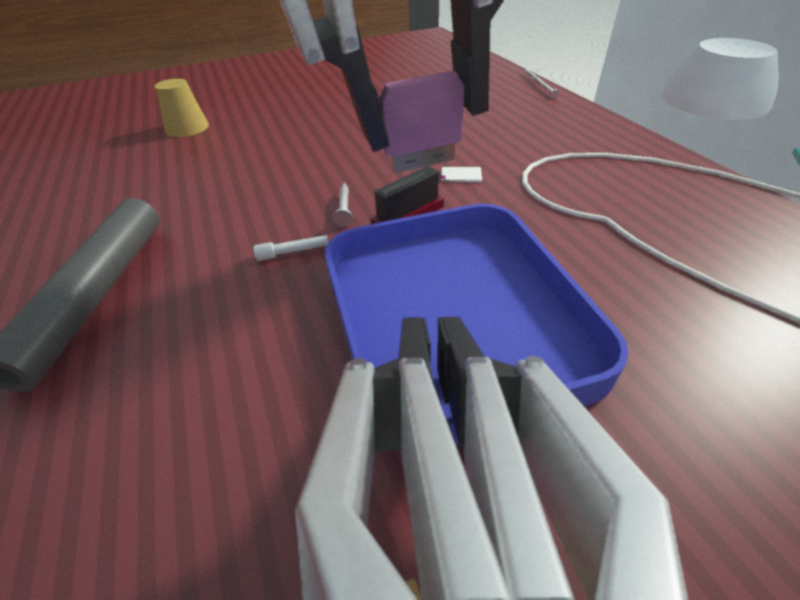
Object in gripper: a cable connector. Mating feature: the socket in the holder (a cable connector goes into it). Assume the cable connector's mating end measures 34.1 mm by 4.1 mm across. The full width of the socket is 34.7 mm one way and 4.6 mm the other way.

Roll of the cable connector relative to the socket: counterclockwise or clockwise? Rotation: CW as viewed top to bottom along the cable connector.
clockwise
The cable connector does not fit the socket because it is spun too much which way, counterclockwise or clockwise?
clockwise
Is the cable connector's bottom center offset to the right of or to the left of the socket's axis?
right
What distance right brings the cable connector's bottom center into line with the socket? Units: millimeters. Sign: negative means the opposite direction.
-8.8
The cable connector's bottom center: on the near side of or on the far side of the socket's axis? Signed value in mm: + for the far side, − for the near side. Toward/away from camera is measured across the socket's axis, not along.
-0.2
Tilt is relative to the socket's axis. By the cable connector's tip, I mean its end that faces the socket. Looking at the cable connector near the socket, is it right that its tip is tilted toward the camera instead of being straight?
No
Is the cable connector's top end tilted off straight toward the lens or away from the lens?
Toward the lens, 4 degrees.
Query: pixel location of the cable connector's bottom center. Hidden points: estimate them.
(423,165)
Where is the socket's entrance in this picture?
(407,181)
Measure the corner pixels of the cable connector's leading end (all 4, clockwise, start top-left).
(391,170), (451,156), (454,160), (394,174)
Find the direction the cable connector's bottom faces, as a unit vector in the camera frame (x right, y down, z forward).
[0.06, 0.66, 0.75]
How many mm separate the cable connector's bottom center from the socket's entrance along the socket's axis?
9.5 mm
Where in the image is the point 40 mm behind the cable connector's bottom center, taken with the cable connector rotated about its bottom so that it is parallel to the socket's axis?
(423,86)
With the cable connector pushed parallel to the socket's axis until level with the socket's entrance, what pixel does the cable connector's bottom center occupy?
(423,181)
